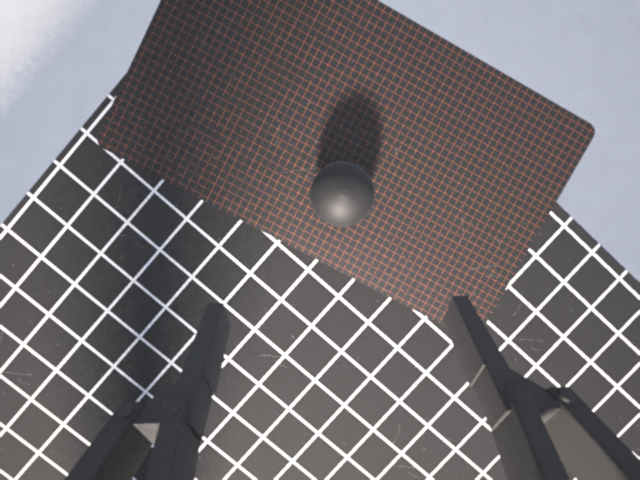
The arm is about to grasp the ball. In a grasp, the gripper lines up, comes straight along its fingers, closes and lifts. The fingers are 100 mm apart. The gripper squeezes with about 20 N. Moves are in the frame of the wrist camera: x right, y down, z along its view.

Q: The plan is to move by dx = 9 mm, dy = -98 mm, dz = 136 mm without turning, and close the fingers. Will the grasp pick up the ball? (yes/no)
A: no

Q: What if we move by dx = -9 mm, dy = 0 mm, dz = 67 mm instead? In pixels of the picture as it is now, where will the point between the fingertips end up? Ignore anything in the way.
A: (319, 288)

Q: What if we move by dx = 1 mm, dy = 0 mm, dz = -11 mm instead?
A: (342, 317)

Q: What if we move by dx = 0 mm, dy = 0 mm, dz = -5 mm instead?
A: (338, 314)

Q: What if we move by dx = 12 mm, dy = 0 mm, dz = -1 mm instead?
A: (363, 311)
